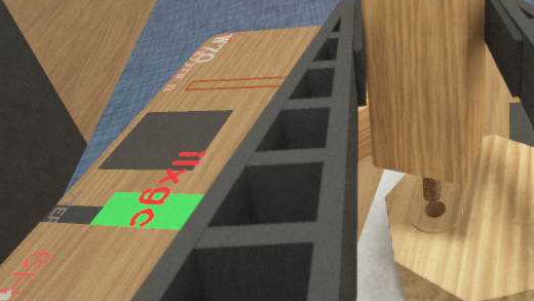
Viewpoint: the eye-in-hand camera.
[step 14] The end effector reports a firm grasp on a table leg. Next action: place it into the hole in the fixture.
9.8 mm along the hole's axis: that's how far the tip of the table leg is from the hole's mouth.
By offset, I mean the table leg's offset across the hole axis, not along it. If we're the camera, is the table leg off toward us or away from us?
toward us
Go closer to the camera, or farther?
Farther.
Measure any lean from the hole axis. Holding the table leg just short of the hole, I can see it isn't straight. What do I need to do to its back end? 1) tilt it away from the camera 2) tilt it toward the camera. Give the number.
2
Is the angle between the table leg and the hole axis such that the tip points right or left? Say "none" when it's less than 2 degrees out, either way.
left
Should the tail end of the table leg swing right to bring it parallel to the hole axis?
no
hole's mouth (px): [435, 208]
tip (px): [432, 196]
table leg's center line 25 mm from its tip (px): [430, 133]
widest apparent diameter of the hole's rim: 22 px
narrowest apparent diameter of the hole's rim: 17 px
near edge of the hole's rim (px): [437, 217]
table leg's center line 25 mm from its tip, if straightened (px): [418, 139]
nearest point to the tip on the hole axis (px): [430, 188]
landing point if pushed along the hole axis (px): [437, 217]
